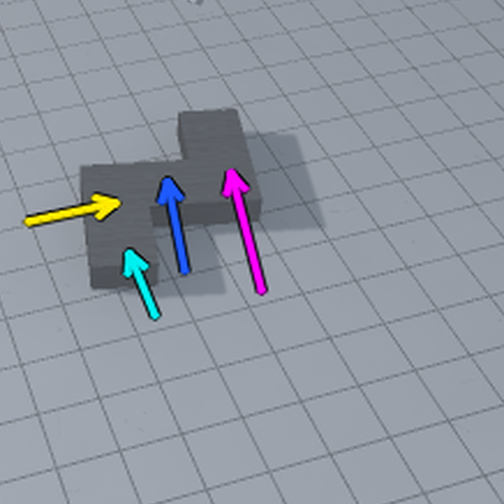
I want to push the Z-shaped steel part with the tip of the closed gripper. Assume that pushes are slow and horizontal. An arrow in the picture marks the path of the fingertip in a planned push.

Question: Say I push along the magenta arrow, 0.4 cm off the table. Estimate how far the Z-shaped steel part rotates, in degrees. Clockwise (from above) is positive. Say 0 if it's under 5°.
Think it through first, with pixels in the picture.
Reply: The push goes from (261, 290) to (231, 173).
In the picture, it goes mostly up.
The center of mass is at (168, 193).
The push's line passes right of the center of mass.
Pushing up, right of the center of mass, turns it counterclockwise.
Answer: -36
